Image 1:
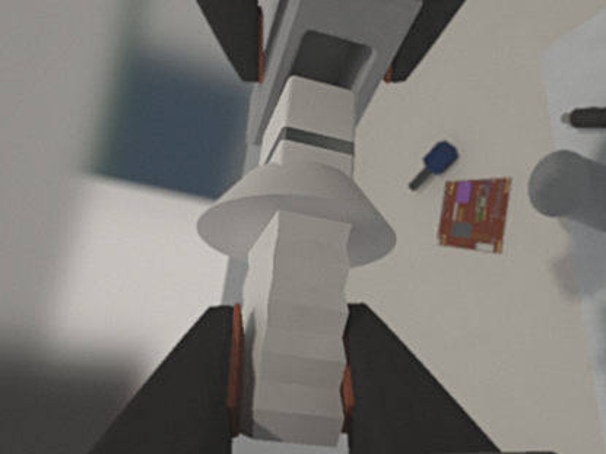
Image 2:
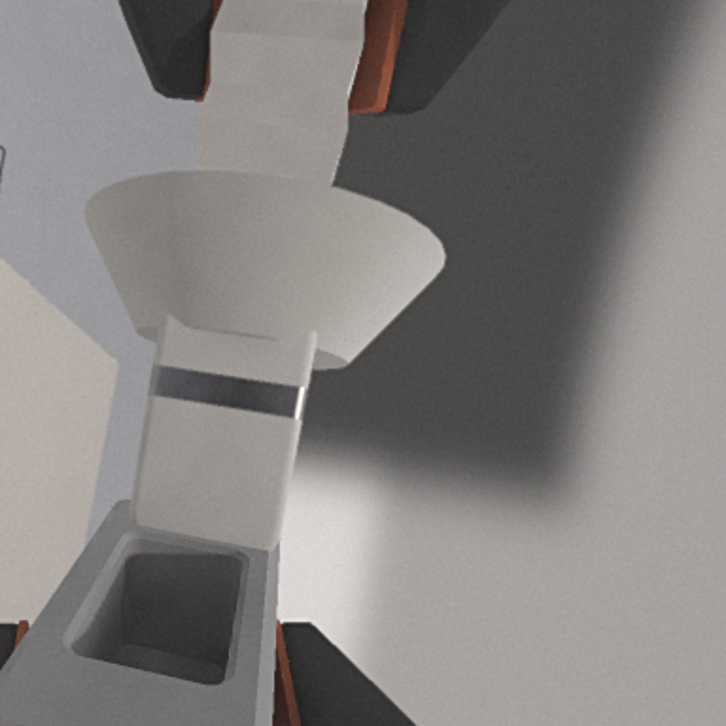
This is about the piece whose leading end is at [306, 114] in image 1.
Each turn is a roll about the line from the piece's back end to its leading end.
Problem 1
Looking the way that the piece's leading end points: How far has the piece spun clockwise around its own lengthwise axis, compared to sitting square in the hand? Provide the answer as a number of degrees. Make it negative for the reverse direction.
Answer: 14.6
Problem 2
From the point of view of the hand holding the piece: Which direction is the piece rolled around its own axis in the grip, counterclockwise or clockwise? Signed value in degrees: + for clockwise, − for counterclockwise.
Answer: 14.6
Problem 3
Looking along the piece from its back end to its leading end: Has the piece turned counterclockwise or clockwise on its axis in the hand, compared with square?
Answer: Clockwise
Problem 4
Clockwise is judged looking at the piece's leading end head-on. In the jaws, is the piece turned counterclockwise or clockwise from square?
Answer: Counterclockwise
